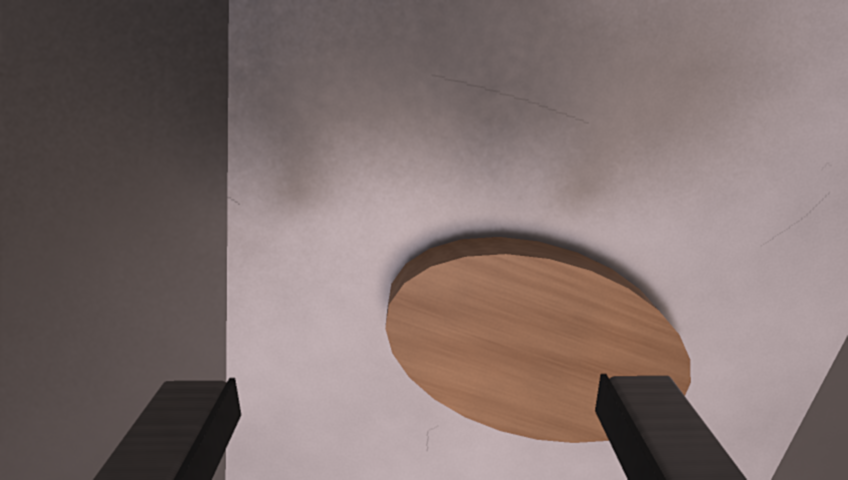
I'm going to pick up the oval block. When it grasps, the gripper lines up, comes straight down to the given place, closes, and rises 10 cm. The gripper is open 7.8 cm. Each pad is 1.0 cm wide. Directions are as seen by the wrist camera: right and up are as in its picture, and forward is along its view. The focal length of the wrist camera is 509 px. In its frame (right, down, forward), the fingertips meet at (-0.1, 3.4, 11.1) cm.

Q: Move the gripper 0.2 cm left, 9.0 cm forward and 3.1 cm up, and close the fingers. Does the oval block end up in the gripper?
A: No
